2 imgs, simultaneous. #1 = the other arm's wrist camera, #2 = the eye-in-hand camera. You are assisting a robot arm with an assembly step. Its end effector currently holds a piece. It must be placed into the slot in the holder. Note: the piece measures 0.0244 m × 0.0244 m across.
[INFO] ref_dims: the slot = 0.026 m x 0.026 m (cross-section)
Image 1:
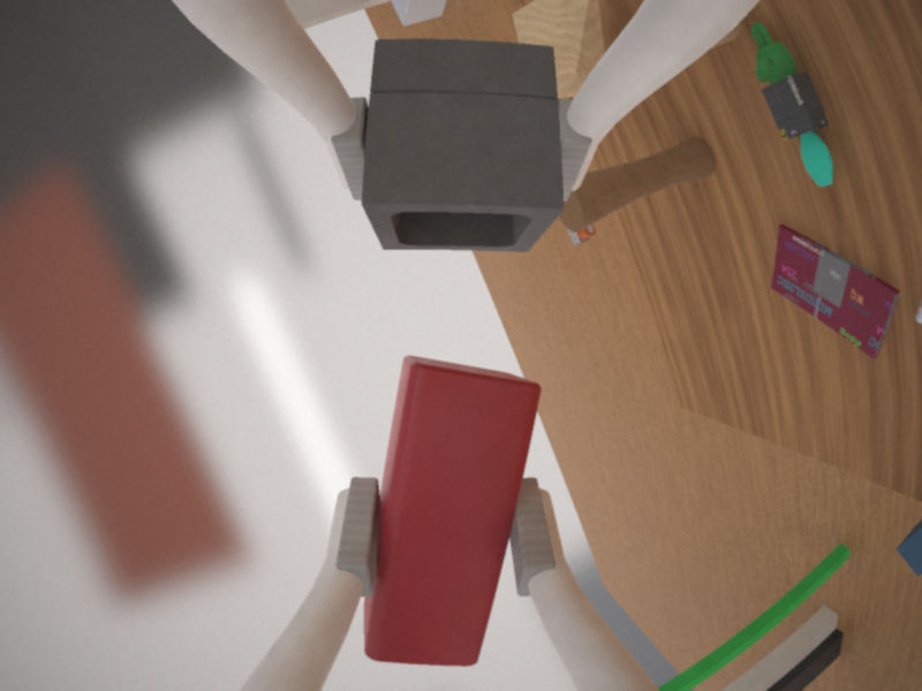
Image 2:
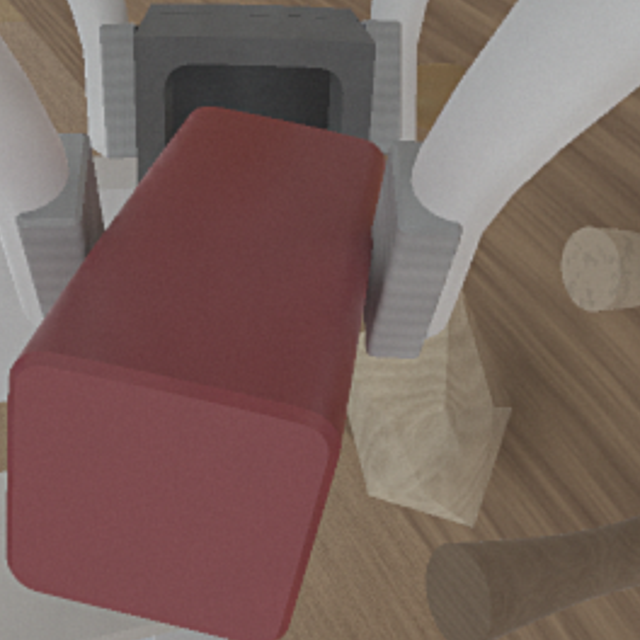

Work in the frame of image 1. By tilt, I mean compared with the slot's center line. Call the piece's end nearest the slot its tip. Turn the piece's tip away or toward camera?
away
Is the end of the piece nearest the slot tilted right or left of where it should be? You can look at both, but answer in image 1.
right
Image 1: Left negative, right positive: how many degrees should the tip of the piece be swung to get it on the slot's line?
-10°
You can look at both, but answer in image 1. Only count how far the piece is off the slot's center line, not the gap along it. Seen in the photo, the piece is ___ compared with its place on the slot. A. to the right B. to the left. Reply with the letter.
A
